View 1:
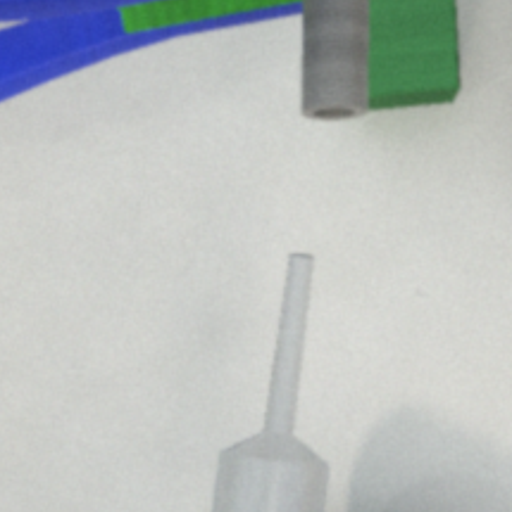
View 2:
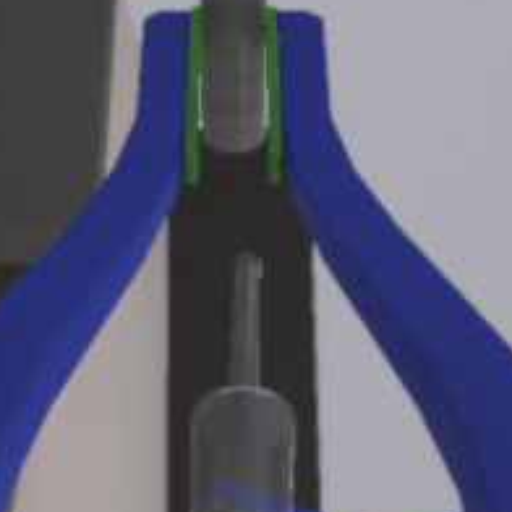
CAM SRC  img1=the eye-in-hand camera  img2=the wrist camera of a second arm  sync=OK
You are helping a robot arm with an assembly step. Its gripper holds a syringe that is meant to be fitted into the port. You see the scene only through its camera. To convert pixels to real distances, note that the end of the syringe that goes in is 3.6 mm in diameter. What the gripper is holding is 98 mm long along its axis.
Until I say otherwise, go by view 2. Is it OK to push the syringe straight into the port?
No. Tilt the syringe's rear end 7° to the far side, pivoting on its tip. Shift the syringe 1.8 mm left and 3.5 mm to the far side. Then slide it straight in.
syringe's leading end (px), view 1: (302, 255)
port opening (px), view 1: (334, 113)
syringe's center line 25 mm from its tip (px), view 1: (273, 470)
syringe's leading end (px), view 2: (247, 259)
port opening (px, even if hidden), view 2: (233, 134)
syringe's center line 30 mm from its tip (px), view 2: (242, 458)
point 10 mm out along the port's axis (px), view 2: (233, 202)
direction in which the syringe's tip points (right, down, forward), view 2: [0.02, -0.93, -0.37]
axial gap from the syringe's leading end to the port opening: 16.1 mm
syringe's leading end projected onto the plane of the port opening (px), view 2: (248, 151)
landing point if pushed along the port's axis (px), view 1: (304, 109)
